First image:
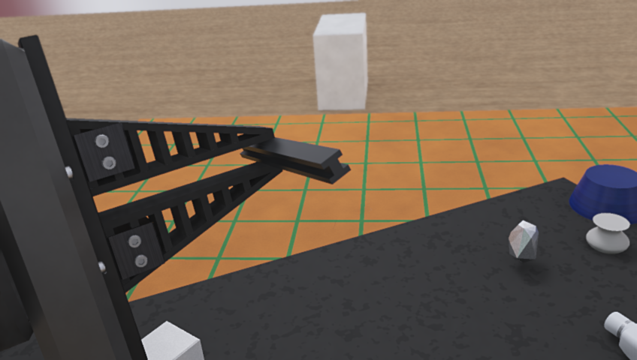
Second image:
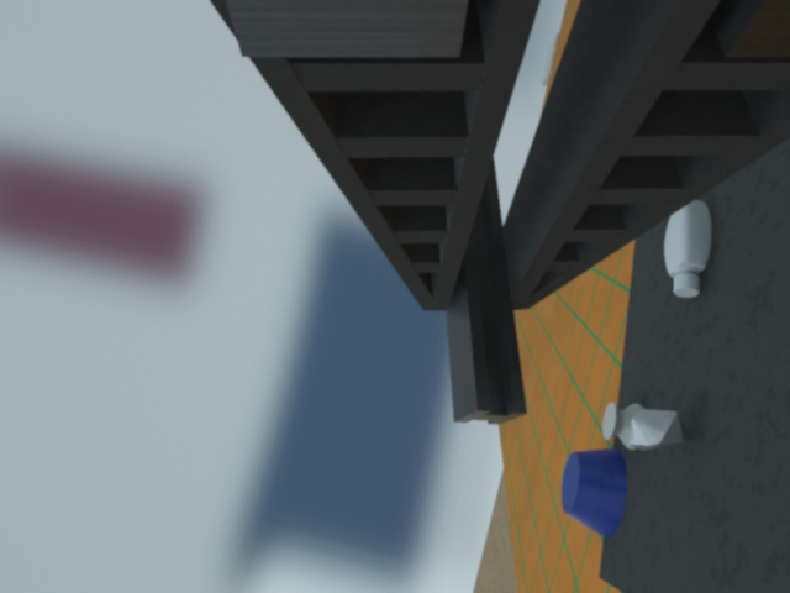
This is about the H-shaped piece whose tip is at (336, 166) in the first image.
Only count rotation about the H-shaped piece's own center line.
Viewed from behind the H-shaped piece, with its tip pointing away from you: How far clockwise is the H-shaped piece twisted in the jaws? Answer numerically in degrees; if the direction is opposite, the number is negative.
18
